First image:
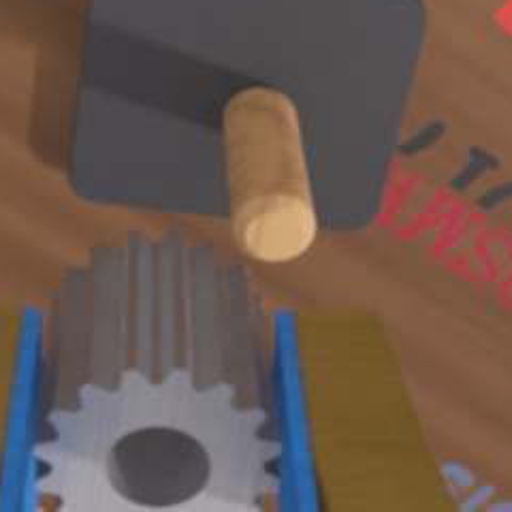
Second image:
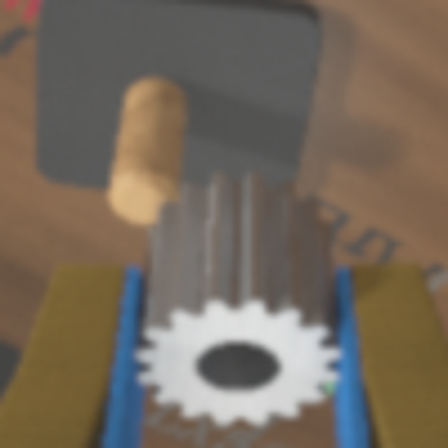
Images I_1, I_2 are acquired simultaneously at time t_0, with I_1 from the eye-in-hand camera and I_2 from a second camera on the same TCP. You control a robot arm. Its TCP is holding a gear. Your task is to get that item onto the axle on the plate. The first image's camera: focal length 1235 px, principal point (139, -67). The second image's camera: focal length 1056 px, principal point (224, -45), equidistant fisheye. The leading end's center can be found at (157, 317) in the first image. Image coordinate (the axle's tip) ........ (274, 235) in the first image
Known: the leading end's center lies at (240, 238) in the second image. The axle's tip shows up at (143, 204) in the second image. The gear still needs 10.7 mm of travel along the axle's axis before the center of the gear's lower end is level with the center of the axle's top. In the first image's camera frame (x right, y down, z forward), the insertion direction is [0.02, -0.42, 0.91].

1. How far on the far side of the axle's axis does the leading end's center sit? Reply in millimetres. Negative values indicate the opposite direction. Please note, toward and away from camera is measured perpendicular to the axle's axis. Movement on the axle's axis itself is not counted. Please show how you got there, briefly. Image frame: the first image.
The first image: leading end at (157, 317), axle at (274, 235)
The second image: leading end at (240, 238), axle at (143, 204)
Let g be the gap along the axis, d the offset away from the first image's camera, and s the offset to the right in the first image
s ≈ -14.4 mm
In the first image it looks 7.5 mm out along the axis: 0.63 g + 0.78 d + 0.06 s = 7.5
In the second image it looks 3.0 mm out along the axis: 0.66 g - 0.73 d + 0.17 s = 3.0
Solving: g = 10.6 mm, d = 2.1 mm
Answer: 2.1
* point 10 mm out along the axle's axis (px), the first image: (282, 292)
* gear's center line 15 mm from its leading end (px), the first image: (157, 413)
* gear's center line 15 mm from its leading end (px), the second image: (238, 322)
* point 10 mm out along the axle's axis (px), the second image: (137, 251)
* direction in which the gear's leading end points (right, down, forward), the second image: [0.02, -0.50, 0.87]
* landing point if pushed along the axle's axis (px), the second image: (240, 188)
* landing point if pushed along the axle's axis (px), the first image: (157, 256)
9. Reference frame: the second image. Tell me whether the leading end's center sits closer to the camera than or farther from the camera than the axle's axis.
closer
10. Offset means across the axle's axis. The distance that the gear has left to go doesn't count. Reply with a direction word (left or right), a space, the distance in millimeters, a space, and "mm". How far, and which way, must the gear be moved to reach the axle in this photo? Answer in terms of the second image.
left 13.9 mm
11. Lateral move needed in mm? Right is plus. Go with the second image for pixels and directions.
-13.9 mm
